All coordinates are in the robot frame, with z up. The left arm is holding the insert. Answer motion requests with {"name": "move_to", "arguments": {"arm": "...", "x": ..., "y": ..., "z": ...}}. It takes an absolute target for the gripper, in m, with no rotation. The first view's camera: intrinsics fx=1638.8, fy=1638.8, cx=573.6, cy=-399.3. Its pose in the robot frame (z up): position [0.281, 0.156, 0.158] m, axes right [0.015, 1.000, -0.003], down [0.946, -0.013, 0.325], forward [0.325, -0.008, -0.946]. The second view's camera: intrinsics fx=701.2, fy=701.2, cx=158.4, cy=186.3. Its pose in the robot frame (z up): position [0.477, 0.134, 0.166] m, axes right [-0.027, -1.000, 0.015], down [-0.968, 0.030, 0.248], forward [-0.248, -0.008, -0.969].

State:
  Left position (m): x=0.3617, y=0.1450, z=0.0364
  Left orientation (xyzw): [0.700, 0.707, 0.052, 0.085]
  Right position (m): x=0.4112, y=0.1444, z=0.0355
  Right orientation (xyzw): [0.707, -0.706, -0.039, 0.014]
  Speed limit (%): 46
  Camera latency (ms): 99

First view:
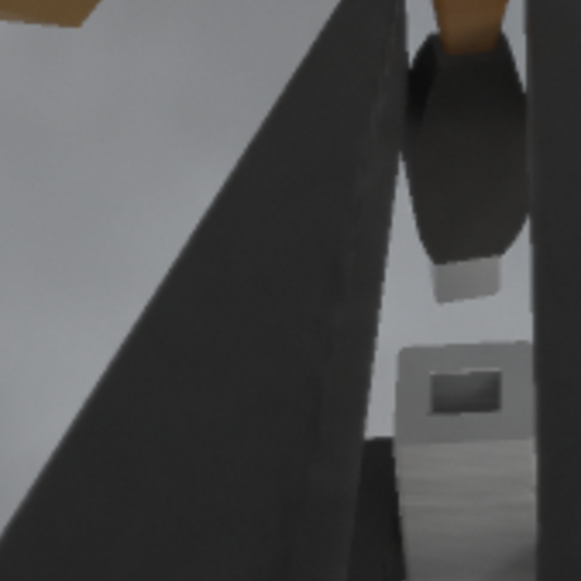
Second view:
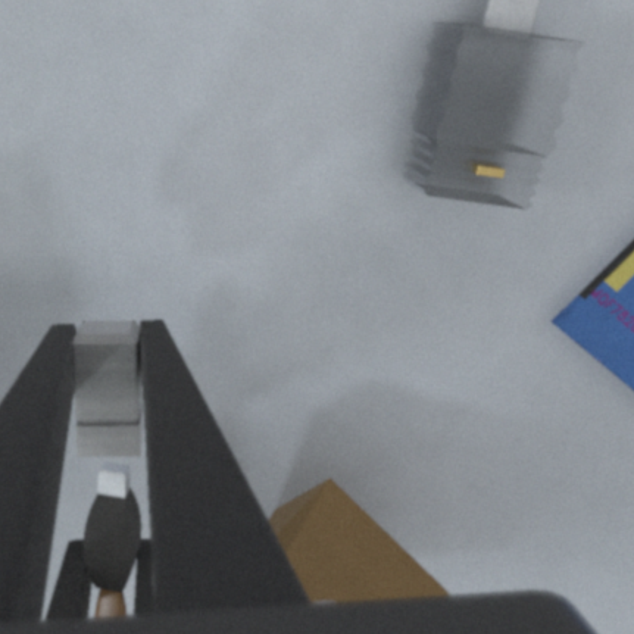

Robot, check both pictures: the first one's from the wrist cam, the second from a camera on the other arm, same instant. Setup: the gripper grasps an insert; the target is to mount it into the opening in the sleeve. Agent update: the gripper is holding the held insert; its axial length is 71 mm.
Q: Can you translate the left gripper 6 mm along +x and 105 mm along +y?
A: {"name": "move_to", "arguments": {"arm": "left", "x": 0.3677, "y": 0.2500, "z": 0.0364}}

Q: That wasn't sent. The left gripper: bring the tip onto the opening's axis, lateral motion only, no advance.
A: {"name": "move_to", "arguments": {"arm": "left", "x": 0.3622, "y": 0.1451, "z": 0.0410}}
